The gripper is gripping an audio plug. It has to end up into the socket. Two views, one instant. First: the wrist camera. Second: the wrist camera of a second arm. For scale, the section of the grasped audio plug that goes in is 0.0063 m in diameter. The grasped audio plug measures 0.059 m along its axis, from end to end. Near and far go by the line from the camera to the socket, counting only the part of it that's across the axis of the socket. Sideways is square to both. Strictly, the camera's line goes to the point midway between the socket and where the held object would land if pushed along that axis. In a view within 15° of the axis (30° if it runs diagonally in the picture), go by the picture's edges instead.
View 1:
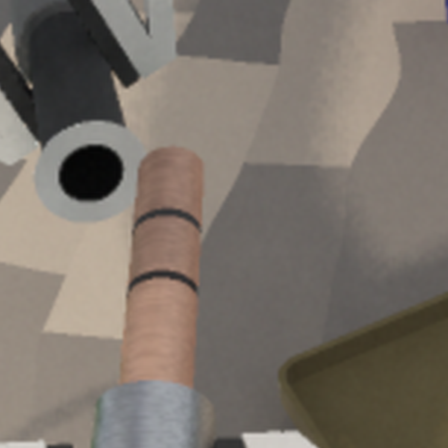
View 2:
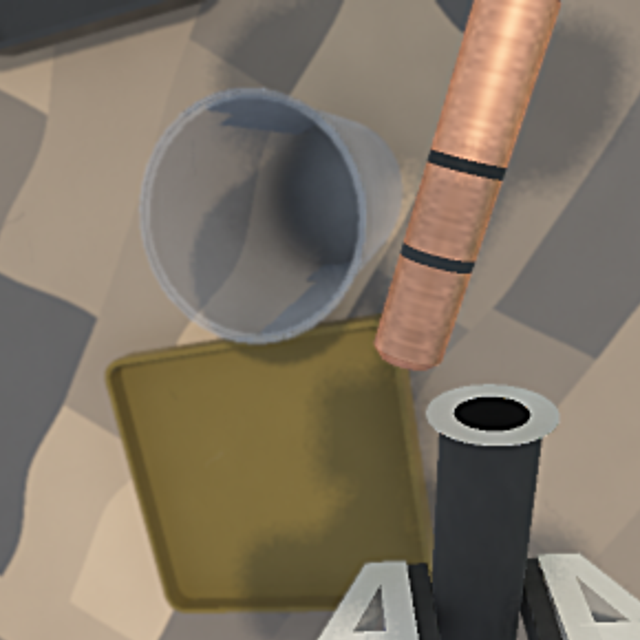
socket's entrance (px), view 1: [90, 173]
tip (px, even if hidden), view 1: [171, 163]
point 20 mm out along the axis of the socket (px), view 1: [113, 282]
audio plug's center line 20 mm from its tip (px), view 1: [160, 323]
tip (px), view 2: [404, 361]
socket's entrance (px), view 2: [491, 413]
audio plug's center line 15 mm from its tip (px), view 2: [458, 189]
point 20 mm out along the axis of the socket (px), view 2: [511, 189]
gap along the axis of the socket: 5.3 mm
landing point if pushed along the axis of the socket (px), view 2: [403, 413]
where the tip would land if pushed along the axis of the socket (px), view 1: [163, 138]

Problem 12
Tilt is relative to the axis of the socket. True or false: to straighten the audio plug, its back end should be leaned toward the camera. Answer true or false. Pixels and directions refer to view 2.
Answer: true

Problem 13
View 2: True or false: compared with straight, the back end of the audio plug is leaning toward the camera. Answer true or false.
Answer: false

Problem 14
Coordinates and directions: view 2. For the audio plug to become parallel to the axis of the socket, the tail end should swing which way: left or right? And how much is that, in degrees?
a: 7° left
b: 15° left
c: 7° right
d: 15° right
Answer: b

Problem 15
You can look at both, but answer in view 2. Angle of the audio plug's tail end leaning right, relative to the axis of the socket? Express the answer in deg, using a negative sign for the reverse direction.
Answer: 15

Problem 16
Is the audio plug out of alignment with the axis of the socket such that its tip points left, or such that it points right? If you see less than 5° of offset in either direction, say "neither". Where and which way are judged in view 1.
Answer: right

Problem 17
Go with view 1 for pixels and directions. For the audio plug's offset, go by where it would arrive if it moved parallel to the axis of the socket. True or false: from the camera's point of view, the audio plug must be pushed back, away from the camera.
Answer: True

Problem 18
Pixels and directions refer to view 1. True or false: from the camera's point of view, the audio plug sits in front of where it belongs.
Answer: True
